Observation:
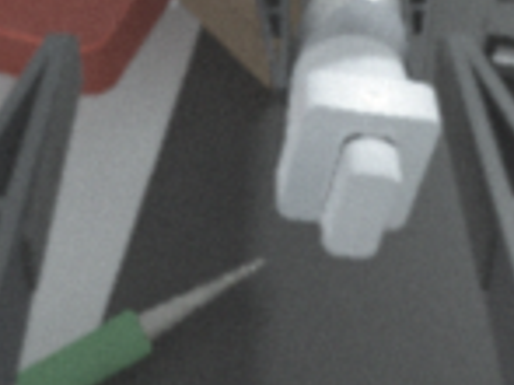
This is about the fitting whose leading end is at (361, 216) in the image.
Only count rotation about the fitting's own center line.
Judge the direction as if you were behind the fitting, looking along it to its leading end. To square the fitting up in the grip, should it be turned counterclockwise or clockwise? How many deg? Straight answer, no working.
clockwise, 14°

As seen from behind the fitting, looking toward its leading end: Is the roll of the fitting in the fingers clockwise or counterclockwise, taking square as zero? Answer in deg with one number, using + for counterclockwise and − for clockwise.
14
